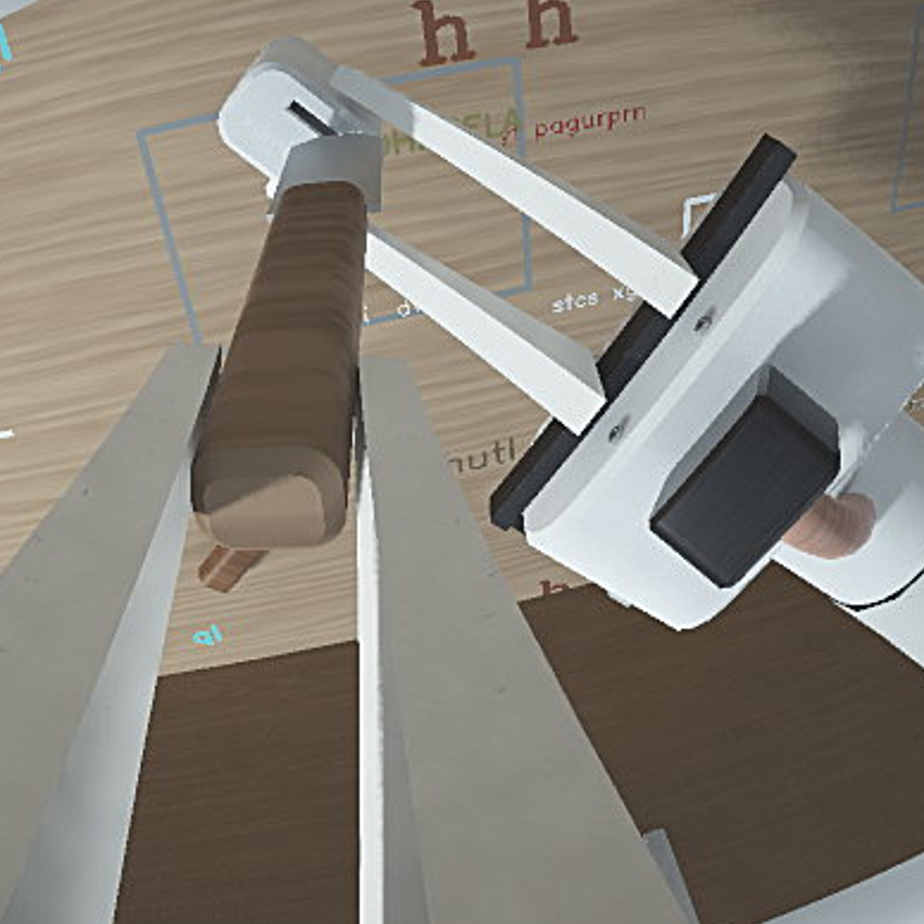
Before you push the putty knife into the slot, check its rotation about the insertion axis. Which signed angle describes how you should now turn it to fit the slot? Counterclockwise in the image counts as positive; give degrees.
-46°
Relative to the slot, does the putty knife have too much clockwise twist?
No.
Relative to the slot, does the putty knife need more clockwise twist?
Yes.
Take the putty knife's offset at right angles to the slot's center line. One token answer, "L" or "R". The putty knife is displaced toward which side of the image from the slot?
R
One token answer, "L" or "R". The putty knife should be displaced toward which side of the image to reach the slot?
L
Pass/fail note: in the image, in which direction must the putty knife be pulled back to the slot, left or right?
Left
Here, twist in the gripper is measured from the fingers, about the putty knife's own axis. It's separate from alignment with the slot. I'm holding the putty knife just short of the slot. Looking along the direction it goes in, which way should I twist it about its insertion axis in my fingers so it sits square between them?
Clockwise
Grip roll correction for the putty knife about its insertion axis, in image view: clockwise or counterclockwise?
clockwise
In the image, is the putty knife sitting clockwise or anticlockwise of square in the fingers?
anticlockwise
